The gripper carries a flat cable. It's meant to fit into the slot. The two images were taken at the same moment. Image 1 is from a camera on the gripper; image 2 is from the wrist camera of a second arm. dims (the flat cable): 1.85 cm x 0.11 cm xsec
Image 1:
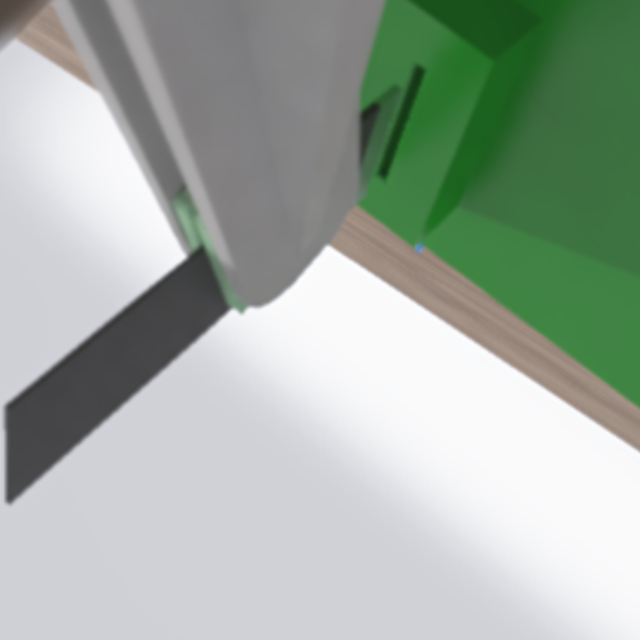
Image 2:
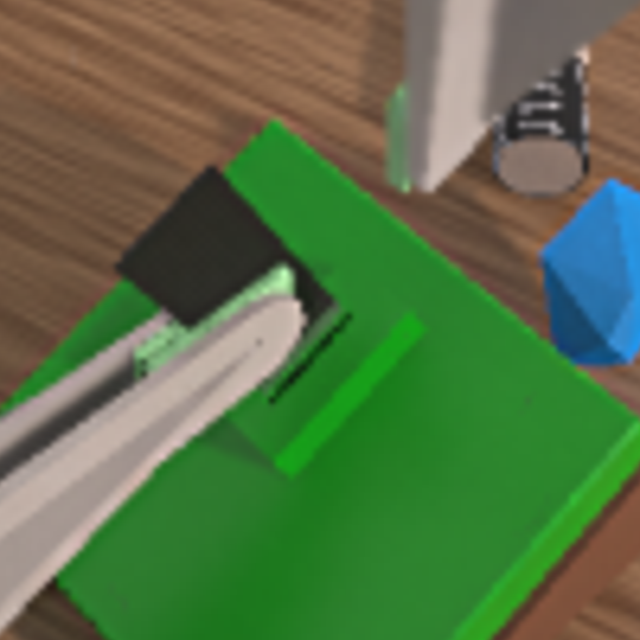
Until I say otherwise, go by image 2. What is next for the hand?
It's lined up and straight, so push it straight in.
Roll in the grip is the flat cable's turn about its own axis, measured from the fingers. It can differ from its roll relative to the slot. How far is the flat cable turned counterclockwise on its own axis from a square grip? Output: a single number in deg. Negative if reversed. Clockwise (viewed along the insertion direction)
0
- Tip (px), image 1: (378, 142)
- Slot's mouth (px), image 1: (399, 125)
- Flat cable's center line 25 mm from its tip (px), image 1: (240, 260)
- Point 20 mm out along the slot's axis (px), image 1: (294, 214)
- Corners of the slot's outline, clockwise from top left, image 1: (414, 64), (425, 71), (384, 181), (375, 174)
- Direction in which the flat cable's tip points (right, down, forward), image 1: [0.58, -0.60, 0.55]
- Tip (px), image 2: (302, 349)
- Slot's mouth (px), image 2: (310, 356)
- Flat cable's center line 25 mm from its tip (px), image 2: (250, 299)
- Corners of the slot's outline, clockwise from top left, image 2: (346, 310), (352, 316), (273, 403), (267, 397)
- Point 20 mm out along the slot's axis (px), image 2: (270, 318)
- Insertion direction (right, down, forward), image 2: [0.27, 0.43, 0.86]
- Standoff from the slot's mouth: 0.0041 m
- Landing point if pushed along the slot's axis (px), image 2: (310, 356)
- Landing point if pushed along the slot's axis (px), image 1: (399, 125)
